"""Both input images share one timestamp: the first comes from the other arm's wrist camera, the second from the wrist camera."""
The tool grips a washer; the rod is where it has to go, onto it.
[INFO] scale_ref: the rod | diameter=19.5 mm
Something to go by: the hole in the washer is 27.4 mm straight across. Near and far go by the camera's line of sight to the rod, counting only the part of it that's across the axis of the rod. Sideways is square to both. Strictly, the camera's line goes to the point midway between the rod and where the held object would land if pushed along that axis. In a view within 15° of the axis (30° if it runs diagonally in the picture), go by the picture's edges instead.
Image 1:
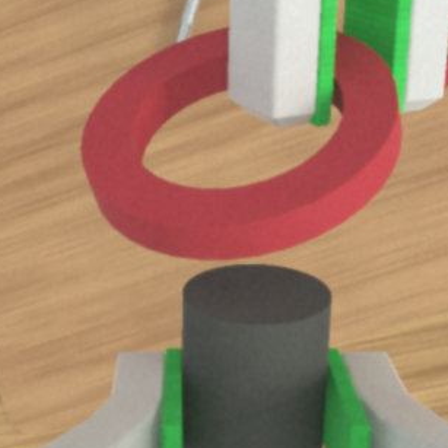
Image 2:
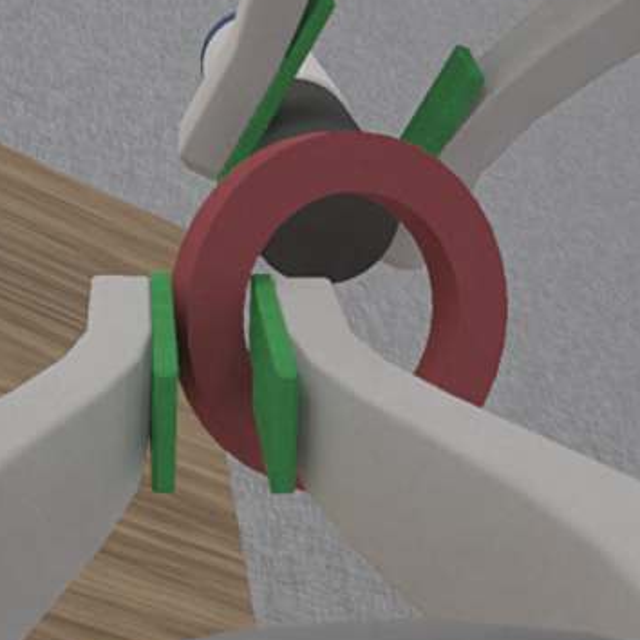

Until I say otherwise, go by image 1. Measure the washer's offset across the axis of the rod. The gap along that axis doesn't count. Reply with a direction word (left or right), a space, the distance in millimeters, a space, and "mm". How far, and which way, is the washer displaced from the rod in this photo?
left 2.3 mm
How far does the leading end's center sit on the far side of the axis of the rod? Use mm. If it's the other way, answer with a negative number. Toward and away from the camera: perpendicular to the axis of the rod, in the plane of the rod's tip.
6.5
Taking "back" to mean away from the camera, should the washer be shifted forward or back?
forward
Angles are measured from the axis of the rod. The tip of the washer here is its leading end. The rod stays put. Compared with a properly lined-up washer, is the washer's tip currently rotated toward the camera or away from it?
The tip is rotated 23° away from the camera.
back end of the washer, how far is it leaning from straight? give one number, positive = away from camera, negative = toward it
-23°
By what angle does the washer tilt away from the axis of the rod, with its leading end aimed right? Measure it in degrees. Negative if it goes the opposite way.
11
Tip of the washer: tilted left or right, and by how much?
Right by 11°
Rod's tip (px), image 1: (256, 292)
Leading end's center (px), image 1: (243, 150)
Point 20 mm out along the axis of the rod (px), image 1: (261, 145)
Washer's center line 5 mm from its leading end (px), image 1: (236, 120)
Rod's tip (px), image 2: (323, 211)
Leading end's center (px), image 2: (329, 309)
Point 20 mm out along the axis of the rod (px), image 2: (346, 260)
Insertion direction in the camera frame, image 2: [0.00, -0.26, 0.97]
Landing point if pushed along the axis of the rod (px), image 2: (311, 262)
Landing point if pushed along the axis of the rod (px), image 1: (240, 272)
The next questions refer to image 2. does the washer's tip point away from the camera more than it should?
yes
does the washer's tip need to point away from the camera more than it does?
no
